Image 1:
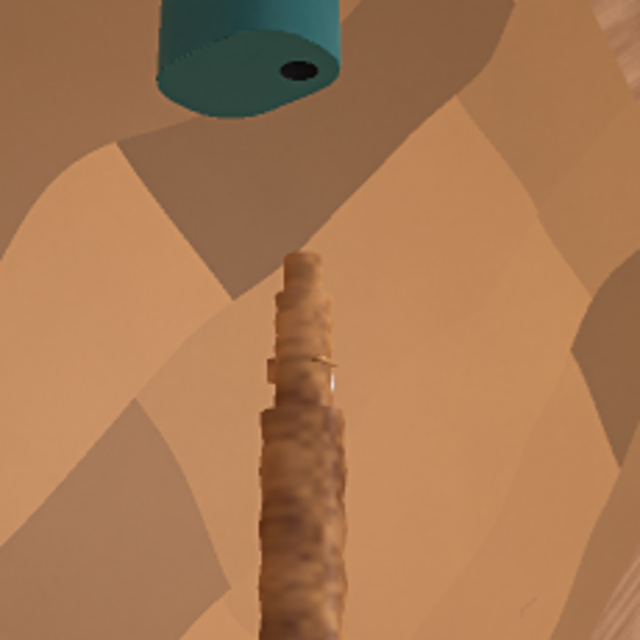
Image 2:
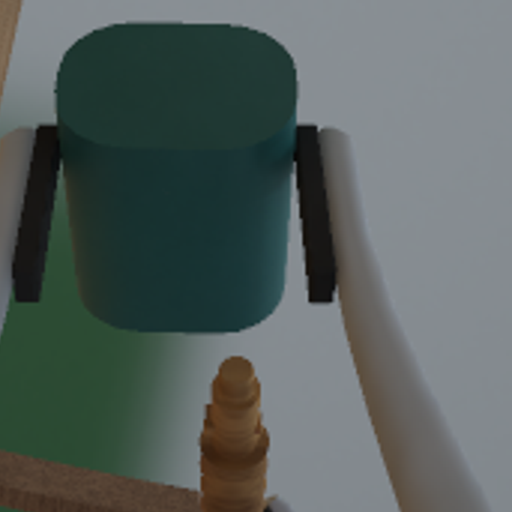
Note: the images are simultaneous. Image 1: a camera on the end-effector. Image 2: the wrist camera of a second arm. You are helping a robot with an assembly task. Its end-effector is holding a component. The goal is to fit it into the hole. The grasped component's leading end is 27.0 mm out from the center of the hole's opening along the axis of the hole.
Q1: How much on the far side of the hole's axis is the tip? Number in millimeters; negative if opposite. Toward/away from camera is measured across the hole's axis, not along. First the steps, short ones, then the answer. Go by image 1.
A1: Image 1: tip at [303, 258], hole at [298, 70]
Image 2: tip at [236, 369], hole at [233, 250]
Let g be the gap along the axis, d the offset away from image 1's camera, and s the offset to the right in image 1
s ≈ 0.6 mm
In image 1 it looks 23.1 mm out along the axis: 0.86 g + 0.5 d = 23.1
In image 2 it looks 16.7 mm out along the axis: 0.62 g - 0.6 d - 0.51 s = 16.7
Solving: g = 27.1 mm, d = -0.4 mm
So: -0.4
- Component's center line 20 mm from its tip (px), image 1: [303, 414]
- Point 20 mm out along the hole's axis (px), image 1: [298, 207]
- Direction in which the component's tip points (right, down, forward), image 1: [0.00, -0.97, 0.24]
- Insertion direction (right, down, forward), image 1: [0.00, -0.97, 0.24]
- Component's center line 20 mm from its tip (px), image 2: [234, 441]
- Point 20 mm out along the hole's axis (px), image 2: [231, 342]
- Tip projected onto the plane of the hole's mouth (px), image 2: [239, 249]
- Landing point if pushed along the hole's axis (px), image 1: [303, 69]
